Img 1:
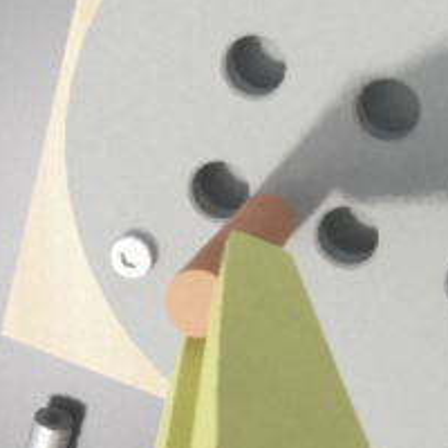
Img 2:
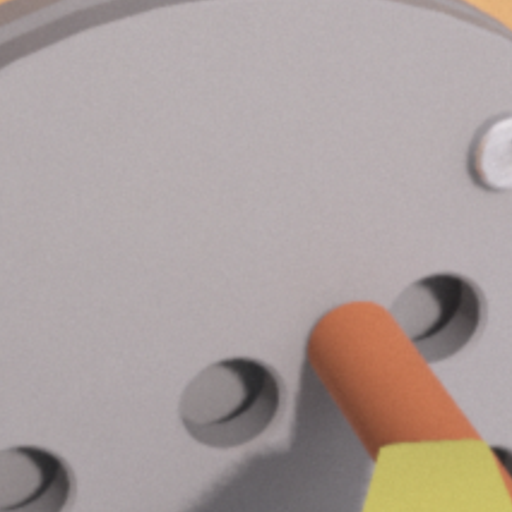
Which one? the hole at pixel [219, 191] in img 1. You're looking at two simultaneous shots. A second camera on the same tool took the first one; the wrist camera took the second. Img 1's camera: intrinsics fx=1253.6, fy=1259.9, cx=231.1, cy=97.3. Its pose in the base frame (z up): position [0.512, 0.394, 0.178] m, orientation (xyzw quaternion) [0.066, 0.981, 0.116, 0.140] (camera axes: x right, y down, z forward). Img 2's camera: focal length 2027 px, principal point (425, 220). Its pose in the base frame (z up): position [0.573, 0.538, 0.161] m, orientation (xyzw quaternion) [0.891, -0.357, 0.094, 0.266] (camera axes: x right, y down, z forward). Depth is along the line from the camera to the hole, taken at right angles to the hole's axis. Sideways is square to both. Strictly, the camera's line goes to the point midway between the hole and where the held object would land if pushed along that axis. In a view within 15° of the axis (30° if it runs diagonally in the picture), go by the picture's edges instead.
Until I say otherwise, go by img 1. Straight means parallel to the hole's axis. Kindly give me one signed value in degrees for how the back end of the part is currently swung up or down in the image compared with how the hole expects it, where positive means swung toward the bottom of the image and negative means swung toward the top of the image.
-5°

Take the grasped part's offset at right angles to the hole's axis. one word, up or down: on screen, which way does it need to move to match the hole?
up

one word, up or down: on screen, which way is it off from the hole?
down

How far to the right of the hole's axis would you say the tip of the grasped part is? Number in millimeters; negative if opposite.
7

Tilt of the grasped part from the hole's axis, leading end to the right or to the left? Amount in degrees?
Left, 1°
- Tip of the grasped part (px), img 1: (266, 222)
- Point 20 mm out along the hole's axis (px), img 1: (175, 243)
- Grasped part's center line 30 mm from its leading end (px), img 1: (206, 293)
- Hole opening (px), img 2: (436, 322)
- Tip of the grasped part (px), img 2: (352, 341)
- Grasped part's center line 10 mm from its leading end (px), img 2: (397, 407)
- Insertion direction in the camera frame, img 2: [-0.36, -0.41, 0.84]
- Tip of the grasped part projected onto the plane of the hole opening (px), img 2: (350, 339)
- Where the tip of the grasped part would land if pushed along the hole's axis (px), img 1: (267, 220)

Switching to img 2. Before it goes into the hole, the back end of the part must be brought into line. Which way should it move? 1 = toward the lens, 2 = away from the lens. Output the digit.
1

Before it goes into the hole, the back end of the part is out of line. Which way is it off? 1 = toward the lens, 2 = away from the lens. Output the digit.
2
